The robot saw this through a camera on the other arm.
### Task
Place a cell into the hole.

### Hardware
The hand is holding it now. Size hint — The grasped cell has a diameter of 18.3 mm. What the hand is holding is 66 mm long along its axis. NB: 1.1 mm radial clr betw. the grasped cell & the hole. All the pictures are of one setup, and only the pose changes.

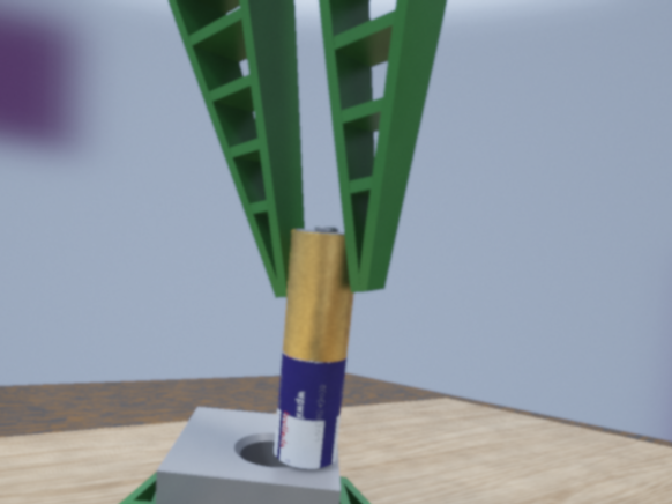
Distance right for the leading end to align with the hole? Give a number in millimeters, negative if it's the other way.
-9.4
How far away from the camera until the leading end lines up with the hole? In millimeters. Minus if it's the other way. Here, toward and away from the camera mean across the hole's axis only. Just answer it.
+4.4
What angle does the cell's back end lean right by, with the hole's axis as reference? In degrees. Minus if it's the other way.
+1
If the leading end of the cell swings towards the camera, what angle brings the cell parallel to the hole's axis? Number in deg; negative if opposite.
+1

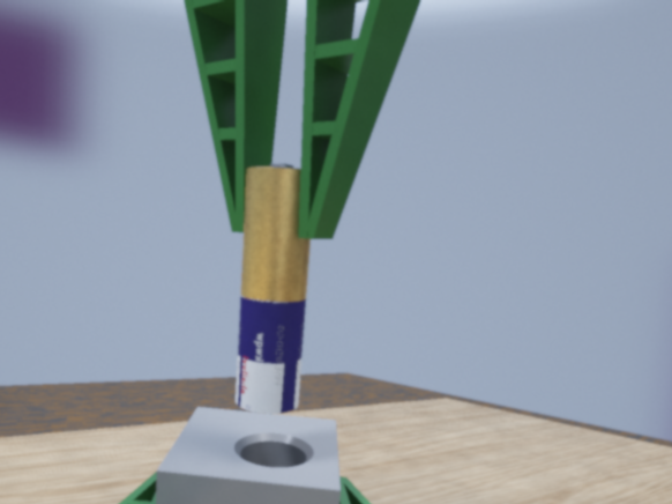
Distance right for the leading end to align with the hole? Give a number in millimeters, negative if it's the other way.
+3.0
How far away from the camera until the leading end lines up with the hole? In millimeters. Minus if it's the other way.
+4.0
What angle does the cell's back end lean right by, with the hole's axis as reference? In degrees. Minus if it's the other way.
0
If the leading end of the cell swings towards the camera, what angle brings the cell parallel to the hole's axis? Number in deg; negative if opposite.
0

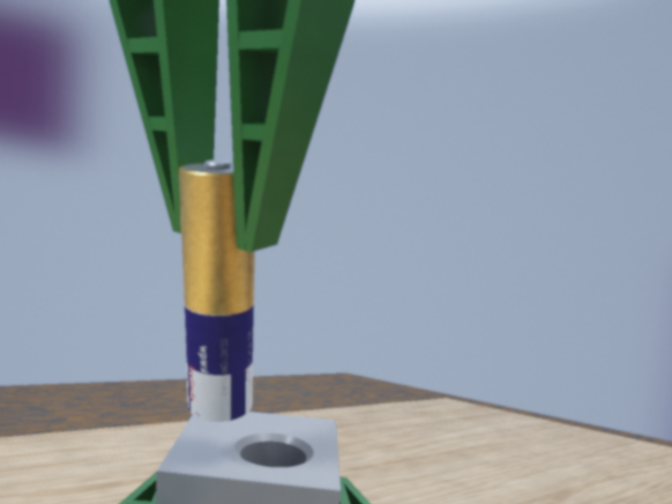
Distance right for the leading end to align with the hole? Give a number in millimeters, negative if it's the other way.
+16.6
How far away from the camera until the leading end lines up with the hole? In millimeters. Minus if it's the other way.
+6.8
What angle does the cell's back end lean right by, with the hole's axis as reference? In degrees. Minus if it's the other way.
-2
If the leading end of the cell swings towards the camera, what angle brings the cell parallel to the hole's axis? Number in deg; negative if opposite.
+12

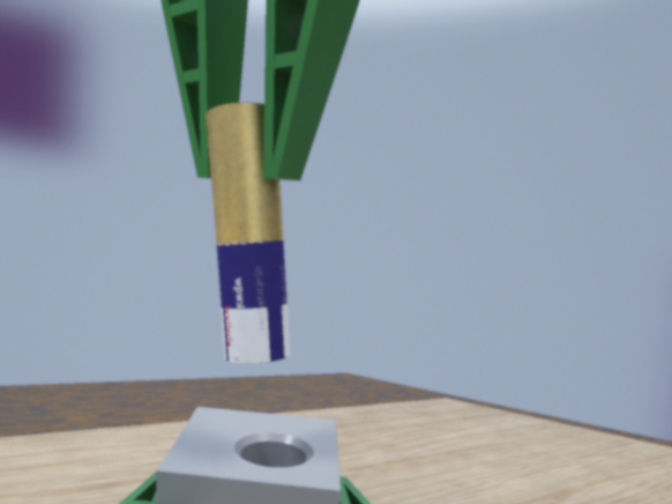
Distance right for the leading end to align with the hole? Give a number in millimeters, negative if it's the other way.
+6.5
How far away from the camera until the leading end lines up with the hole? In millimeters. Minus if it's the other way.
+6.9
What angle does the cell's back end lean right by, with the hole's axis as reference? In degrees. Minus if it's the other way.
-7
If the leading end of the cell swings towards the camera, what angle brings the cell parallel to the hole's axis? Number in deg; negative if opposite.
-4

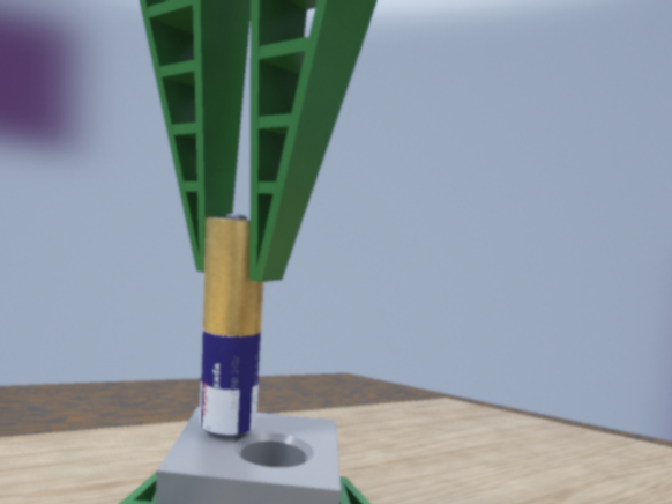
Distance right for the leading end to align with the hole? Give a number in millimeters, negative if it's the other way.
+15.0
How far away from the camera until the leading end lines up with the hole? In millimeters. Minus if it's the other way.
-11.3
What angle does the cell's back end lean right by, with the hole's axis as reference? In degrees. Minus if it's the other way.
0
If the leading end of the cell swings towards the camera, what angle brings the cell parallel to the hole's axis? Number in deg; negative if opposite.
0

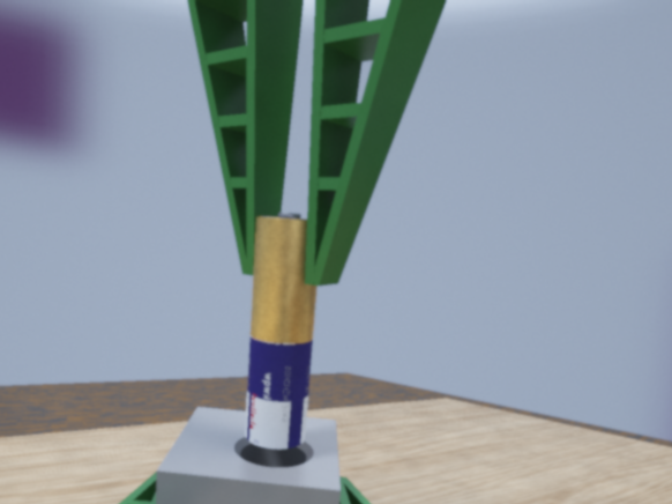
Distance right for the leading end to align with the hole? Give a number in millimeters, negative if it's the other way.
0.0
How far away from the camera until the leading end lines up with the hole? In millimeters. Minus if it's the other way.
0.0
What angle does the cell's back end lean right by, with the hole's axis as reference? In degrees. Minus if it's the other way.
0
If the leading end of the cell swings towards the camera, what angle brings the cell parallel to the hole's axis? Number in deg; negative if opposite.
0

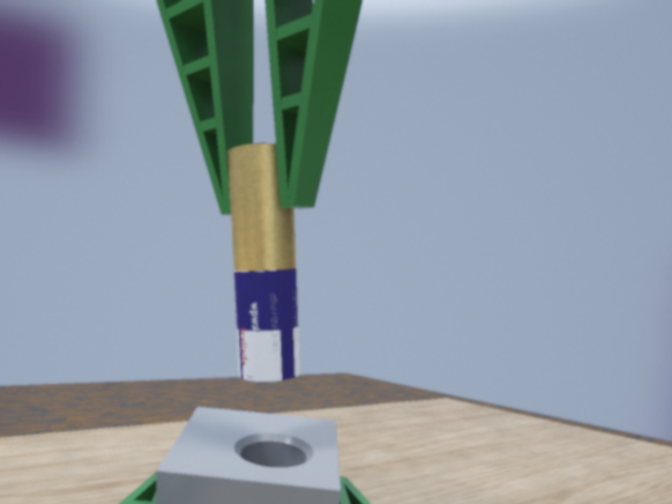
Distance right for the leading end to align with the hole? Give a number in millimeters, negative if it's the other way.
+2.8
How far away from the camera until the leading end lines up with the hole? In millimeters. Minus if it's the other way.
-2.7
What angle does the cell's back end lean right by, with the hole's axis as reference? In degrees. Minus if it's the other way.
-6
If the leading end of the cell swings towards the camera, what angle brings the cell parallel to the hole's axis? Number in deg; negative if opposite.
-5
